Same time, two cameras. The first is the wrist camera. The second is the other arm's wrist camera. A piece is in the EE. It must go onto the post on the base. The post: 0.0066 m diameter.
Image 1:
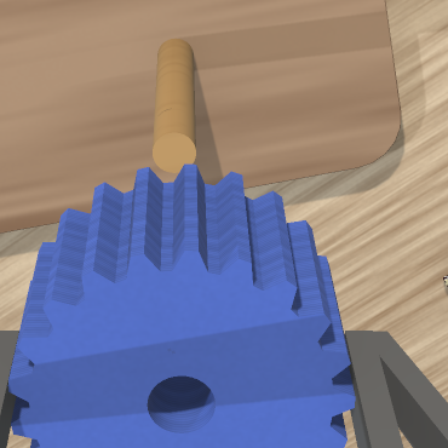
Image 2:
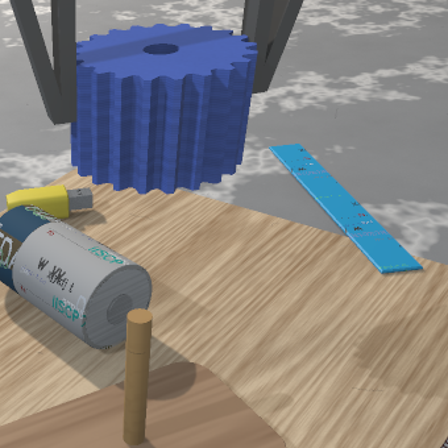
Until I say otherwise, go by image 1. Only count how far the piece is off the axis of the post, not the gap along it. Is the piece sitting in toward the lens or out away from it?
out
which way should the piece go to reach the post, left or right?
left
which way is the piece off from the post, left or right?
right
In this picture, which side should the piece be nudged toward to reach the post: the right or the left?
It should be nudged toward the left.
